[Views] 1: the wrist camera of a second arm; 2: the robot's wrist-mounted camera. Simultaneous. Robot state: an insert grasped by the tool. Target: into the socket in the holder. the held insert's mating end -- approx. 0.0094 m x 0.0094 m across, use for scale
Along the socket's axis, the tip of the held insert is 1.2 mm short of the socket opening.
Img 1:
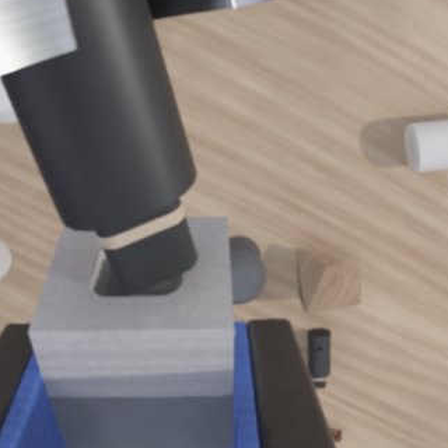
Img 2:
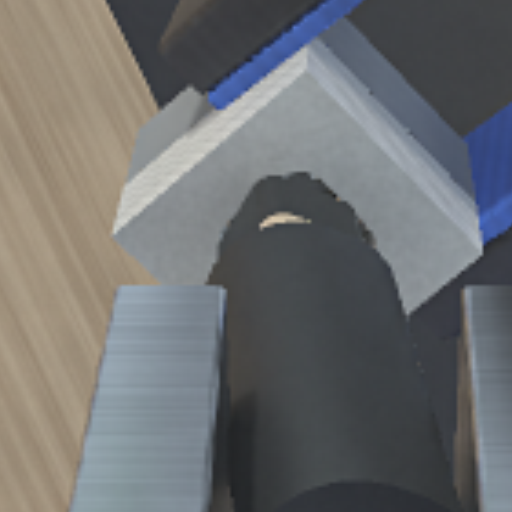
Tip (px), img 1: [153, 261]
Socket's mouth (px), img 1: [137, 267]
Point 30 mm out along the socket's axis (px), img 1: [112, 7]
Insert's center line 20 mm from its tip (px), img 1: [94, 101]
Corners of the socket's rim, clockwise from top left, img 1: [102, 244], [181, 242], [178, 293], [89, 295]
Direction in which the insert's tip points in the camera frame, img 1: [0.23, 0.75, 0.62]
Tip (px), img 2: [286, 230]
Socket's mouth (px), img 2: [297, 244]
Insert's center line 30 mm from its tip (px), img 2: [338, 471]
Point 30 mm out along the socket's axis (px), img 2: [288, 427]
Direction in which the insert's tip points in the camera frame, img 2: [-0.14, -0.47, 0.87]
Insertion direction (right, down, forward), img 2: [0.00, -0.32, 0.95]
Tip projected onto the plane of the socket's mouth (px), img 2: [286, 224]
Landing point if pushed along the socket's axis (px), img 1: [153, 269]
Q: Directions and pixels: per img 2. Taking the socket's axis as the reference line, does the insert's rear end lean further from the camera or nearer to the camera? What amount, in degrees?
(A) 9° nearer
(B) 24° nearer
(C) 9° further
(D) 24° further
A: C
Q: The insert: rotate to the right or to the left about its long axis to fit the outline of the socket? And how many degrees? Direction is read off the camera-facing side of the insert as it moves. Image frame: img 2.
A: Right, 19°
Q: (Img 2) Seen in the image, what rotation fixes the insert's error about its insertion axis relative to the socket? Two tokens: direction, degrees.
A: clockwise 19
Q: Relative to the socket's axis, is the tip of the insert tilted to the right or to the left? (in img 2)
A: Left
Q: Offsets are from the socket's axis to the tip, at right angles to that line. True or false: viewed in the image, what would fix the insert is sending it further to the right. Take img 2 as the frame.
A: True
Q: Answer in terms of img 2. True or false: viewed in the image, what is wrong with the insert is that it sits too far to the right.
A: False
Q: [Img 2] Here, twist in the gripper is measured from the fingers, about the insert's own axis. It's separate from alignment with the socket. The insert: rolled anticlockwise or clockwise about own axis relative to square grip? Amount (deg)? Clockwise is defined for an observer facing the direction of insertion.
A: Clockwise, 29°
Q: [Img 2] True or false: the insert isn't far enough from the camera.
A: True
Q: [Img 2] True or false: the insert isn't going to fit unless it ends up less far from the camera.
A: False
